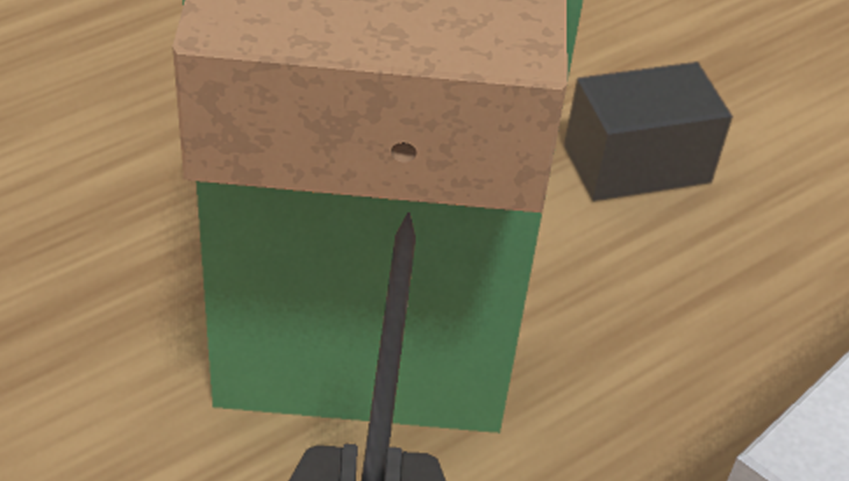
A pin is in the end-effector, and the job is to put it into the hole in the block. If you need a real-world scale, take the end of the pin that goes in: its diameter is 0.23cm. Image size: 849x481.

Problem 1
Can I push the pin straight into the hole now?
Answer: No. Swing the pin's rear end 5° nearer to the camera, pivoting on its tip. Move the pin 1.1 mm to the left and 2.8 mm nearer to the camera. Then guide it straight in.

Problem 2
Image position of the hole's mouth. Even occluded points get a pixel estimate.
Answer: (403, 152)

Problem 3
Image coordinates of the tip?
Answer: (408, 213)

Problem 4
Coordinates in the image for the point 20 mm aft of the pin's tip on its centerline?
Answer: (388, 365)

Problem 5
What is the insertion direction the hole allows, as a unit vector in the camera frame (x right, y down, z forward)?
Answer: [0.06, -0.77, 0.63]

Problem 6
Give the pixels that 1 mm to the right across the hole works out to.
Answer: 9.2

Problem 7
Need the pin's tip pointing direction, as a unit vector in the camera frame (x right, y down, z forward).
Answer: [0.10, -0.82, 0.56]

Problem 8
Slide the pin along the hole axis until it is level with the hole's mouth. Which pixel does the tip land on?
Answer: (412, 172)
